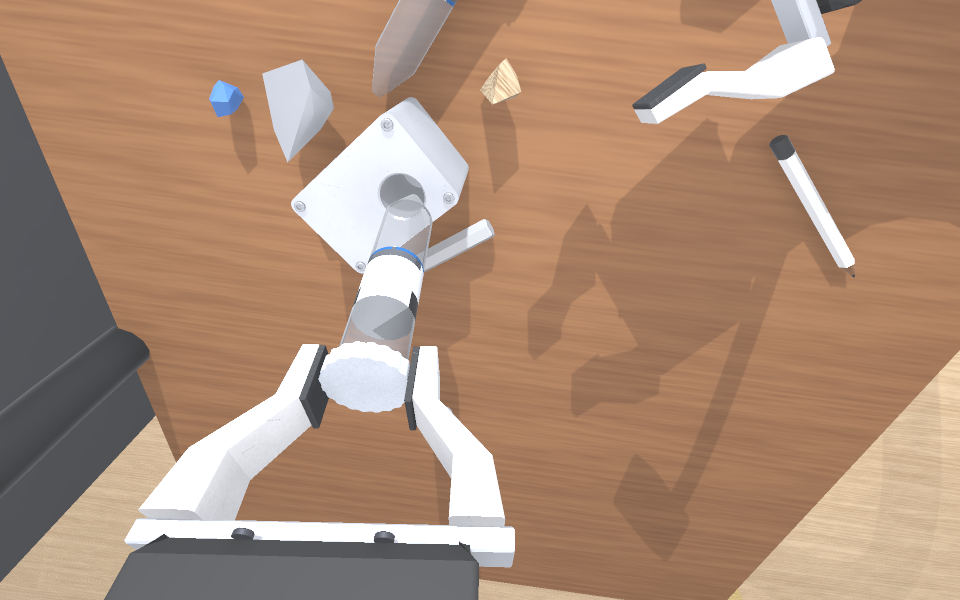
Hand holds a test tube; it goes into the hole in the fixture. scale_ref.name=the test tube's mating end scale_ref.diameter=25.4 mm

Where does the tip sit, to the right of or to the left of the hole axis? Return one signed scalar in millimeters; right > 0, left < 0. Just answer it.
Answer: 8
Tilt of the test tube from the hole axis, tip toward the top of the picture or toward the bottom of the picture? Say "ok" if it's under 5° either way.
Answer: up
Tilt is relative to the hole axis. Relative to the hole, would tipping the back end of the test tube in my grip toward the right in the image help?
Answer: No
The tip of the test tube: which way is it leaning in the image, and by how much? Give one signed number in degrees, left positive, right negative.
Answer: 3.4°
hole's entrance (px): (401, 197)
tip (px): (413, 199)
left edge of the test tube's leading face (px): (408, 199)
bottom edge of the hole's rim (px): (403, 218)
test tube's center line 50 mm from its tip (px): (400, 251)
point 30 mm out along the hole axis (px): (388, 216)
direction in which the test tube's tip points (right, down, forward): [0.02, -0.67, 0.74]
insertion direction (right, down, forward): [0.08, -0.53, 0.84]
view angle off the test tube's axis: 30.5°
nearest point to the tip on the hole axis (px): (400, 198)
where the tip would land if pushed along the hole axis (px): (414, 197)
